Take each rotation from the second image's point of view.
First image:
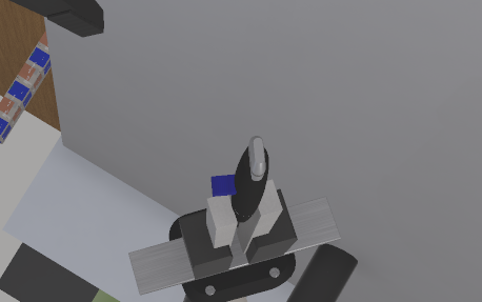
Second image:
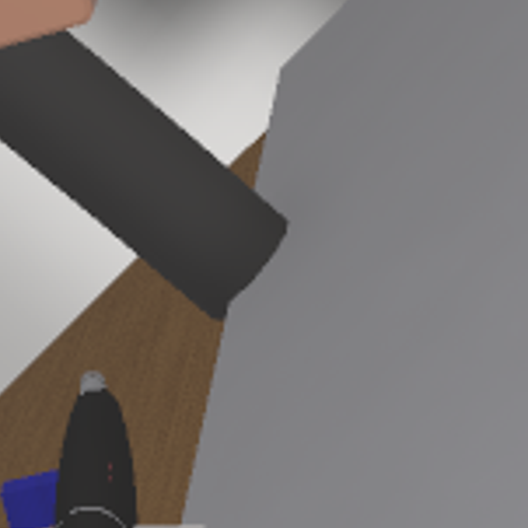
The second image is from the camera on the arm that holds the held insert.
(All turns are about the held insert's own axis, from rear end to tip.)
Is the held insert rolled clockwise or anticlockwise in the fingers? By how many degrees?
Anticlockwise, 12°
